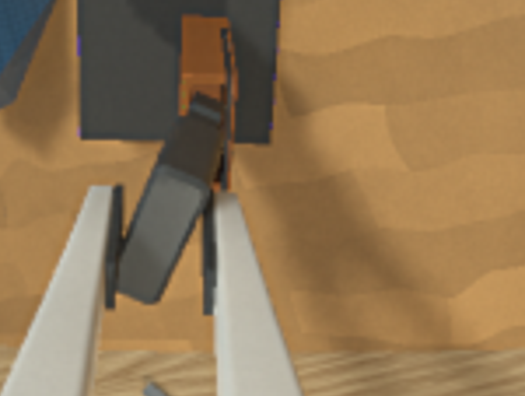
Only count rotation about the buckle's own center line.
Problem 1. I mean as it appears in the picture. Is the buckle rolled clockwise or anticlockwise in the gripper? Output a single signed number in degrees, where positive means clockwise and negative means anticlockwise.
+18
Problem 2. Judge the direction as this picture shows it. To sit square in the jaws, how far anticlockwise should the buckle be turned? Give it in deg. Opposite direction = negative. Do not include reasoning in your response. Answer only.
+18
